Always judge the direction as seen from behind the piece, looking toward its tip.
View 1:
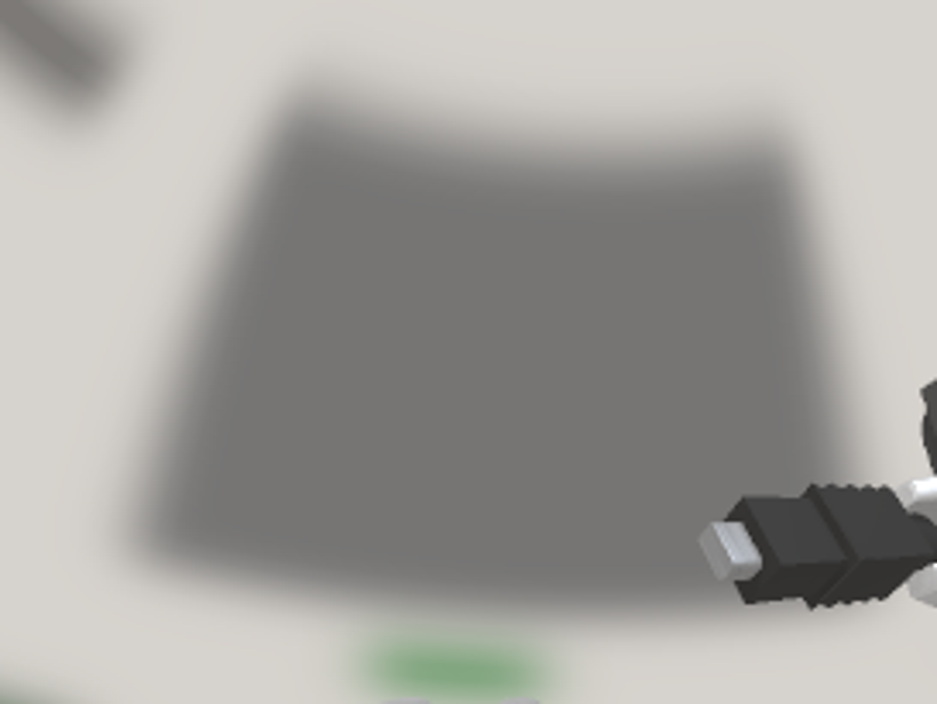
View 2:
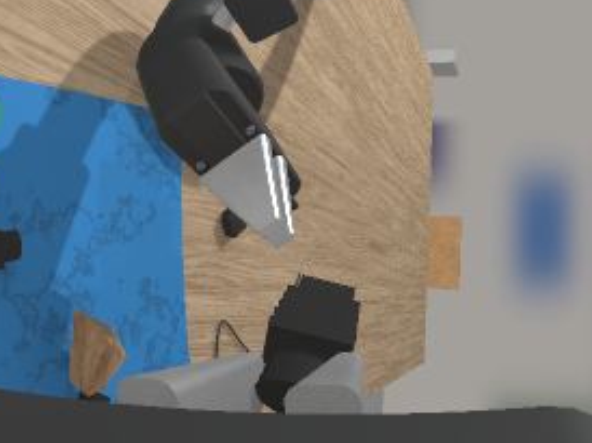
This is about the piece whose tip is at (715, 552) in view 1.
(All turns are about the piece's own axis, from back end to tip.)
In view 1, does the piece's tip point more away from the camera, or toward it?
toward

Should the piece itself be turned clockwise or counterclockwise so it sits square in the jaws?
counterclockwise

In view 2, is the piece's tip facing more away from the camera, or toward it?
away
